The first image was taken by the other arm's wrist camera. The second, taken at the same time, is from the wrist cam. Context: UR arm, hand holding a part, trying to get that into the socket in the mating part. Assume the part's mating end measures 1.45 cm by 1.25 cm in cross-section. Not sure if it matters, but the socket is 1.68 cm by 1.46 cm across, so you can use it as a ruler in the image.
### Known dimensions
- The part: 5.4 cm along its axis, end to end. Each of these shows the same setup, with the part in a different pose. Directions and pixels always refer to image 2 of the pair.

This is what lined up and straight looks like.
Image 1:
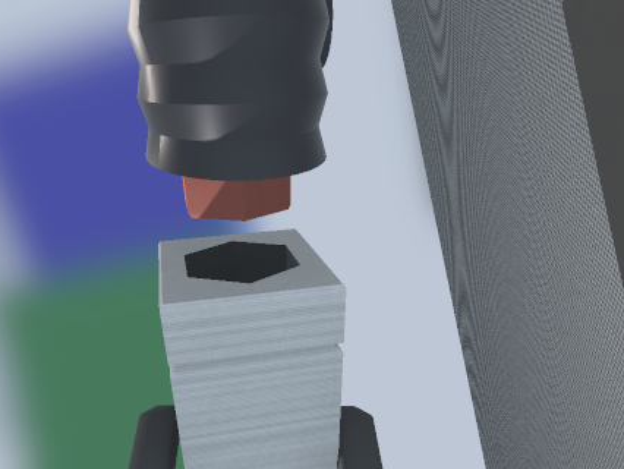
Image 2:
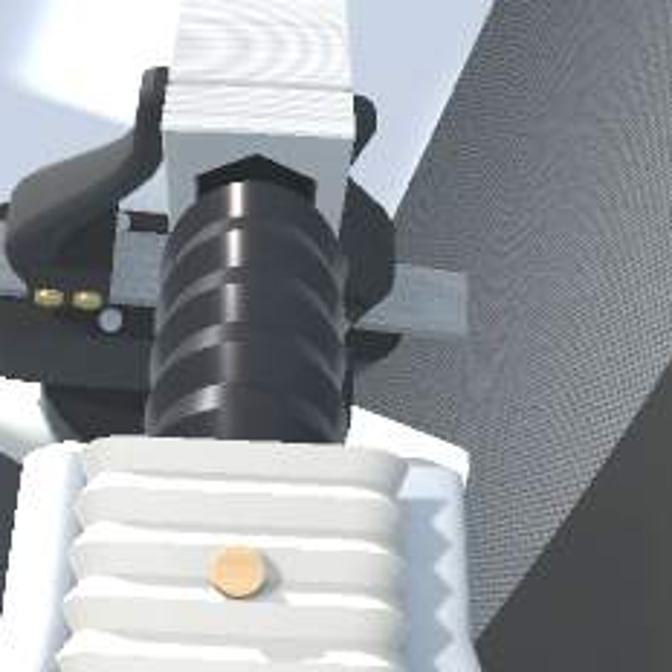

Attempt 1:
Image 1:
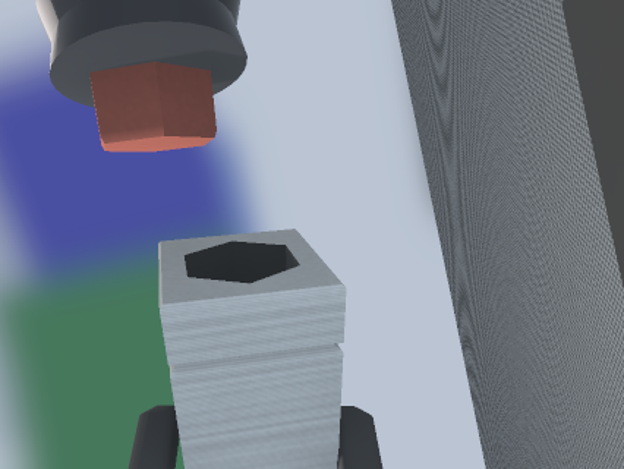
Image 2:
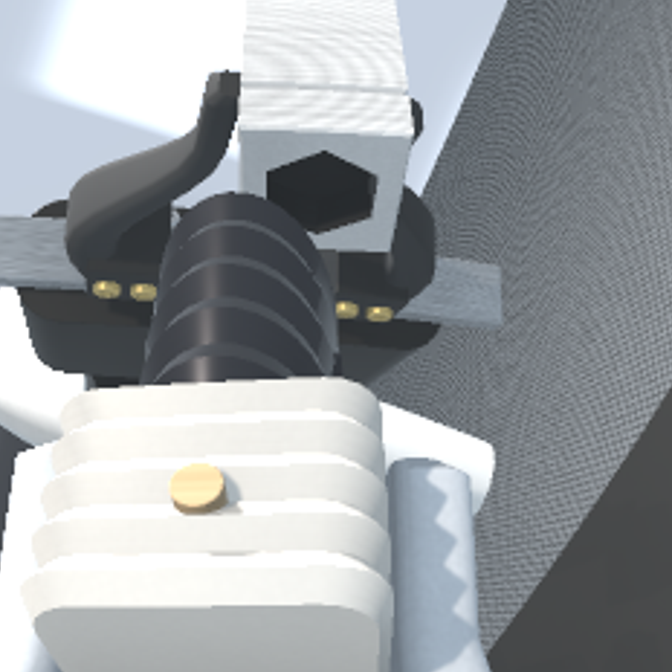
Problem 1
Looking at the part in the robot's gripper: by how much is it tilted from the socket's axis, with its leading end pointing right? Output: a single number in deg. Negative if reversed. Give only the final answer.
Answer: 0
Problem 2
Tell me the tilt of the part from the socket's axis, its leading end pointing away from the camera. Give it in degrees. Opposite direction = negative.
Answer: +14
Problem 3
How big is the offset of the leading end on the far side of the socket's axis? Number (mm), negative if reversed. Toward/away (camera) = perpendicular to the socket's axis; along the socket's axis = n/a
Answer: 0
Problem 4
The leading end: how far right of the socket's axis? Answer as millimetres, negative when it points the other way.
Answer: -9
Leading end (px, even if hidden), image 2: [251, 284]
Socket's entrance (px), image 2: [320, 194]
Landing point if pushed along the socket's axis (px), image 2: [255, 195]

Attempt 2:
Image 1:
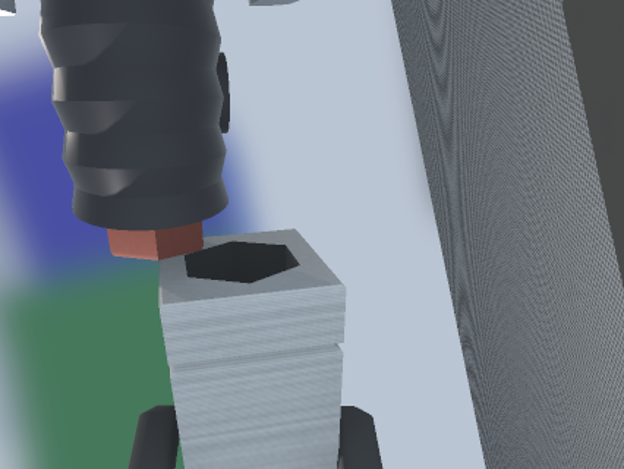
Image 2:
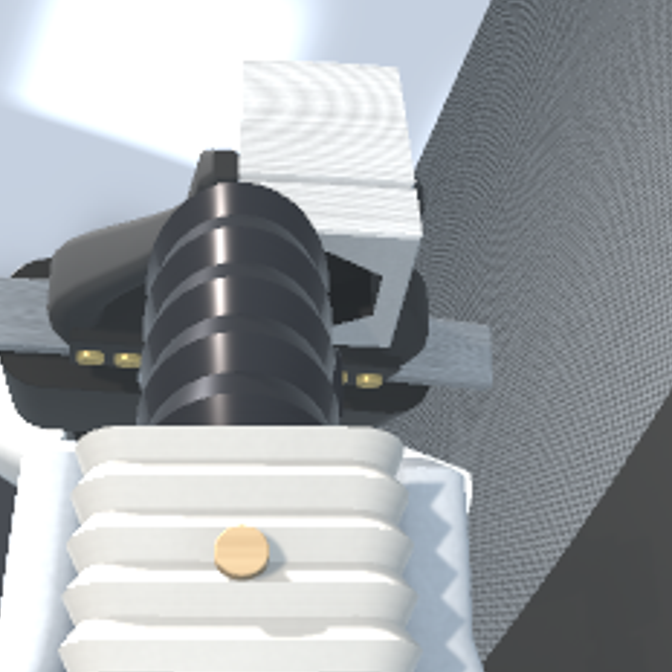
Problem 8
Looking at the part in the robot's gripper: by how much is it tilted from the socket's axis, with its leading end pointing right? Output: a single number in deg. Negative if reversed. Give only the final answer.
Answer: -2
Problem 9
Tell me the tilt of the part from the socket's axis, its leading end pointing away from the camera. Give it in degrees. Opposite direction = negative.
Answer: +2
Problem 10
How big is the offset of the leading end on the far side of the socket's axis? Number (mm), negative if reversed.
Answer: -8
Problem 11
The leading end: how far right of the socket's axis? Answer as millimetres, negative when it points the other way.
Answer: -10
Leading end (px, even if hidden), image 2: [237, 254]
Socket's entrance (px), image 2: [321, 293]
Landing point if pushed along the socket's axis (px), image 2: [237, 251]

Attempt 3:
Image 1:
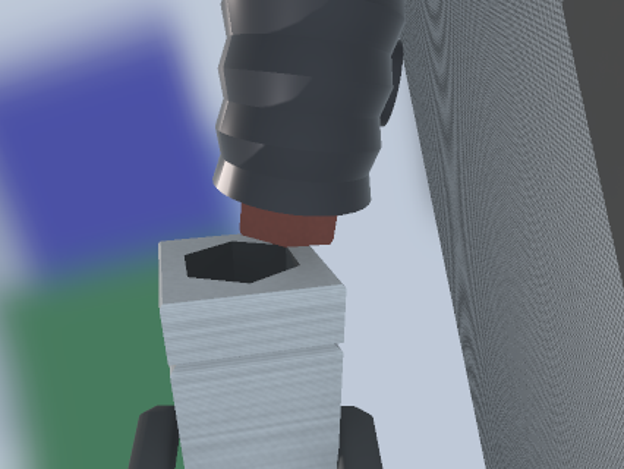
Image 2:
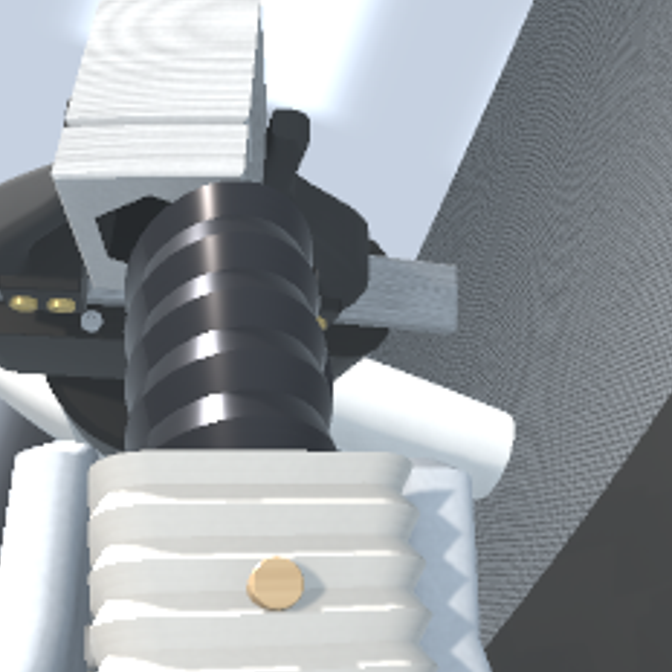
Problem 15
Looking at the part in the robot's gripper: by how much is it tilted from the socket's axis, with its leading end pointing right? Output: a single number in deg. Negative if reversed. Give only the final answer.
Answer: -8
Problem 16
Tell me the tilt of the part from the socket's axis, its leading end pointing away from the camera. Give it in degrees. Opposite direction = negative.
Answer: +2
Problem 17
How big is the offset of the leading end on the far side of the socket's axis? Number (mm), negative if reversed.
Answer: -4
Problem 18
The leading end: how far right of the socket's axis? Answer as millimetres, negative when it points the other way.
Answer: +6
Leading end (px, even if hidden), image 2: [213, 239]
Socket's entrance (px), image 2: [159, 238]
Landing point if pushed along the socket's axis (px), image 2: [215, 224]

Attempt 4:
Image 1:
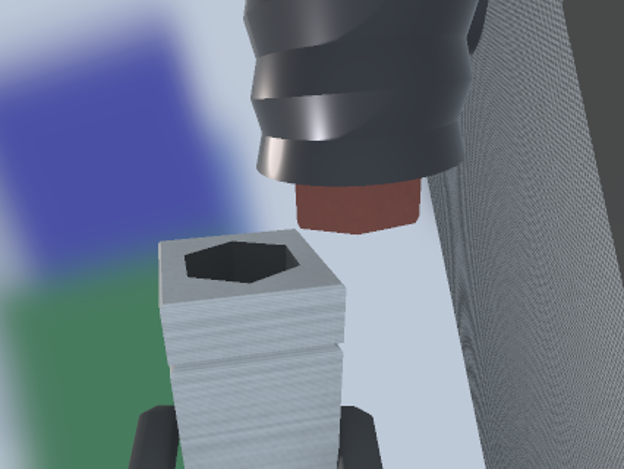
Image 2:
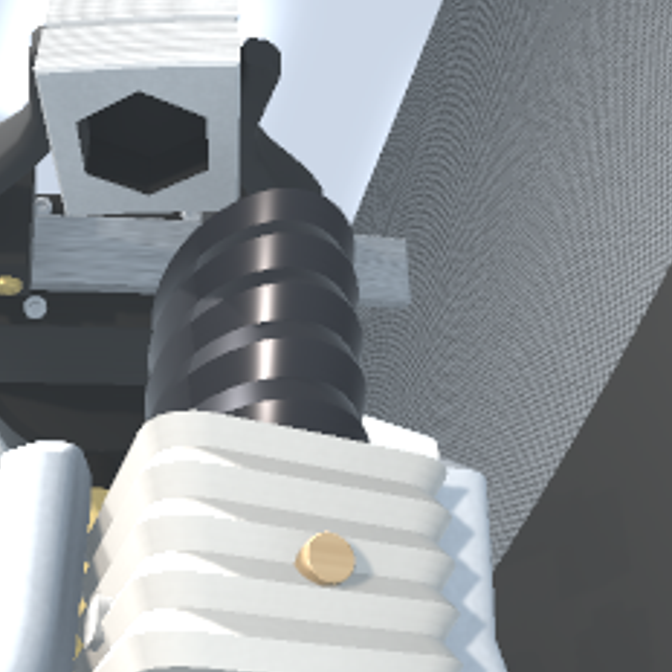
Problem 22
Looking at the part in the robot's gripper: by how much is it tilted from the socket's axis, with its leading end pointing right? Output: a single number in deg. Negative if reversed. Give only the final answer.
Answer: +2
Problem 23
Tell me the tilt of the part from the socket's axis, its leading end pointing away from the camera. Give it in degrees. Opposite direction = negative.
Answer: +3
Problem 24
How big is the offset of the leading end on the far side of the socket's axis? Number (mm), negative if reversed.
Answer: +11
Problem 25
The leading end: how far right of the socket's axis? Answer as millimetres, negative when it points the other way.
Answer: +12
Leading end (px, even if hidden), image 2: [248, 254]
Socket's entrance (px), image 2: [143, 146]
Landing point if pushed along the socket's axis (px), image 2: [246, 208]
